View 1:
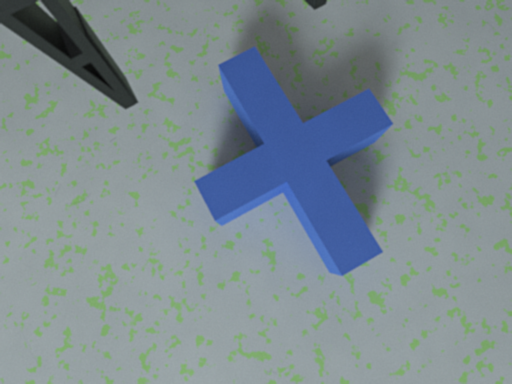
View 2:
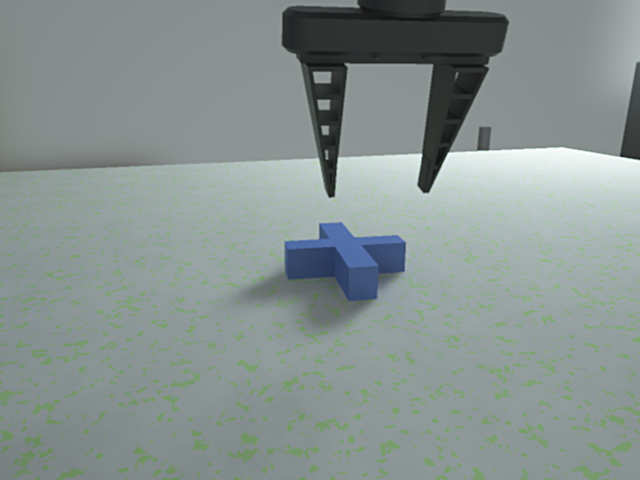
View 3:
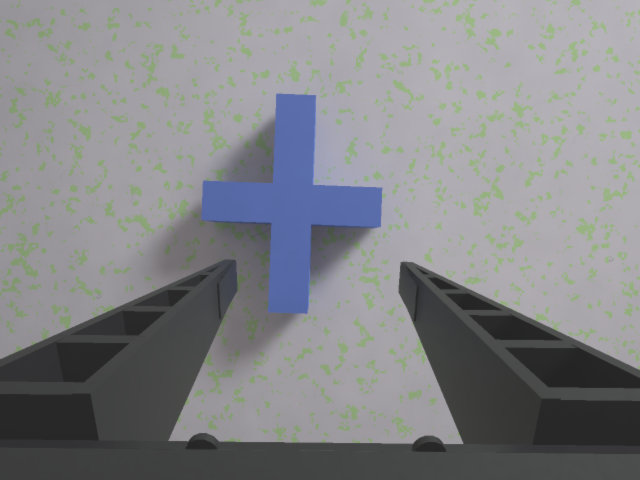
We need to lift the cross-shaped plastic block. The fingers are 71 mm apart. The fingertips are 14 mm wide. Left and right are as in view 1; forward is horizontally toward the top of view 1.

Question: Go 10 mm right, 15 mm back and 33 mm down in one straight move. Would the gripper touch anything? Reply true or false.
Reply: false
